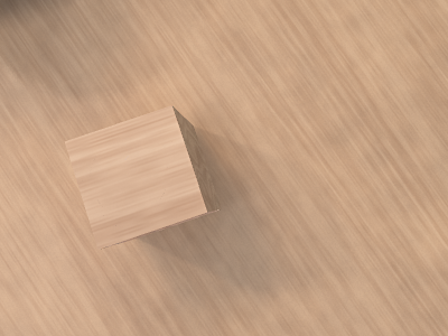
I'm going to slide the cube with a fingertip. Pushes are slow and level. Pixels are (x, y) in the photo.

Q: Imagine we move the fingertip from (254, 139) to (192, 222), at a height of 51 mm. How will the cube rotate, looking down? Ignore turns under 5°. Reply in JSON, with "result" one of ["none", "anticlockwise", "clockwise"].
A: {"result": "clockwise"}
